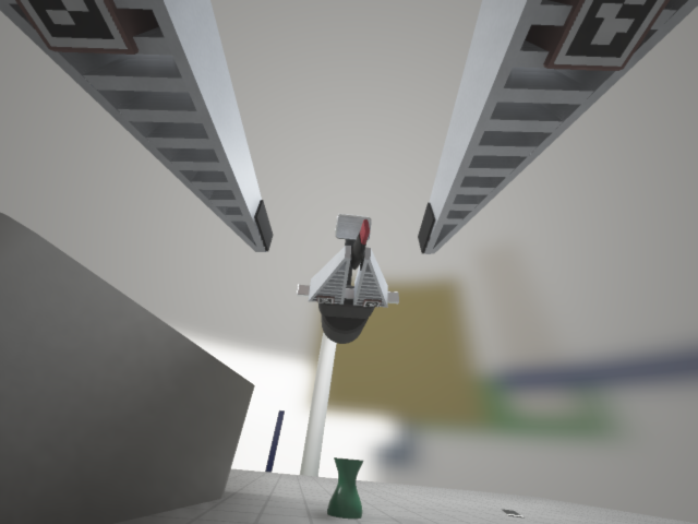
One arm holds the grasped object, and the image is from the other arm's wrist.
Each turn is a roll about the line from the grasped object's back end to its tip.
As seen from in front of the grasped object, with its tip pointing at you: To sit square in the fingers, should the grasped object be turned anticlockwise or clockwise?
clockwise
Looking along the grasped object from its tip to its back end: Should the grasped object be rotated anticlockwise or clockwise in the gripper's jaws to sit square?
clockwise
